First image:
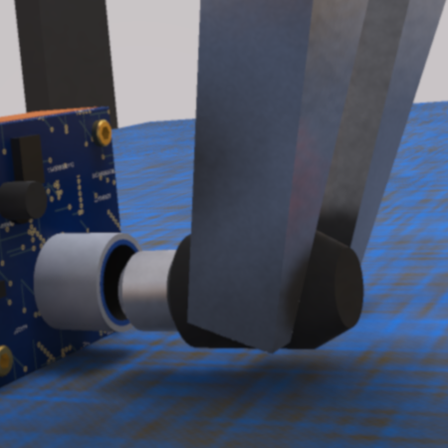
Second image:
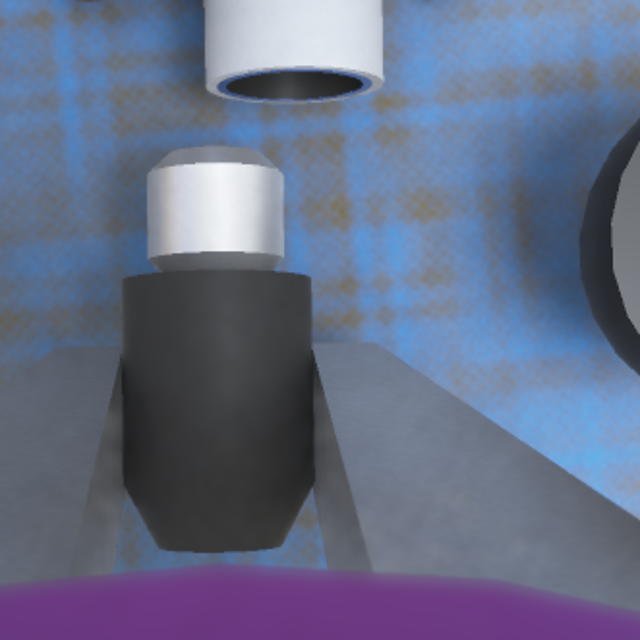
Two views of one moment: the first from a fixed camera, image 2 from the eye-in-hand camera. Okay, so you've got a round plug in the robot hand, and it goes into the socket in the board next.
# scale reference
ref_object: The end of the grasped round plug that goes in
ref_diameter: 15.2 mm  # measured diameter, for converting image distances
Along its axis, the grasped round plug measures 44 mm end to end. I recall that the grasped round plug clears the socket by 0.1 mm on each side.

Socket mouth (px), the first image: (123, 282)
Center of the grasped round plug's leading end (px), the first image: (133, 291)
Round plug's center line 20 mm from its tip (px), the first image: (226, 289)
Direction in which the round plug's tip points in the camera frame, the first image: [-0.85, 0.06, 0.52]
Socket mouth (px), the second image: (294, 86)
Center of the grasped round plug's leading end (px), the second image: (214, 155)
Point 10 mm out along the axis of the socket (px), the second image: (295, 174)
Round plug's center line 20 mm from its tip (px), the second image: (217, 333)
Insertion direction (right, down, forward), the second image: [-0.02, -1.00, 0.00]
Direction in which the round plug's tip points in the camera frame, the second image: [-0.02, -1.00, 0.04]
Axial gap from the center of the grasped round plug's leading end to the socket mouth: 7.8 mm
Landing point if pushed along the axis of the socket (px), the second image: (213, 86)
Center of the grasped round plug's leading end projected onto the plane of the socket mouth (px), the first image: (98, 290)
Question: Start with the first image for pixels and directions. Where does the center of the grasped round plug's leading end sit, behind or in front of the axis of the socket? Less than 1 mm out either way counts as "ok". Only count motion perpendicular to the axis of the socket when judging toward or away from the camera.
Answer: In front
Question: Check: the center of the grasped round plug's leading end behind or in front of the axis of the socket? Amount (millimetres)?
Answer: In front, 9.0 mm
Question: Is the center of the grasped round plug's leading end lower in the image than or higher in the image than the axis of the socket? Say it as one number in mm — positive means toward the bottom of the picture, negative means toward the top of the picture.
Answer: 1.7
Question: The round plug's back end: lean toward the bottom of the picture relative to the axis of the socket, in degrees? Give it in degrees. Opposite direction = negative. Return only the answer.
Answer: -2
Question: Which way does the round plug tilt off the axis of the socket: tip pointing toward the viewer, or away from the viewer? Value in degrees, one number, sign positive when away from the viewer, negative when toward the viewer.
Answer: 1
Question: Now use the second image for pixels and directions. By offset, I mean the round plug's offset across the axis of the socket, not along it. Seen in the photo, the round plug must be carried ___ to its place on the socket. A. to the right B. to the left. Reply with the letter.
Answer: A
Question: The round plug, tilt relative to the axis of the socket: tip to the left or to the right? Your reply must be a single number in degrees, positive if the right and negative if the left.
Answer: 0
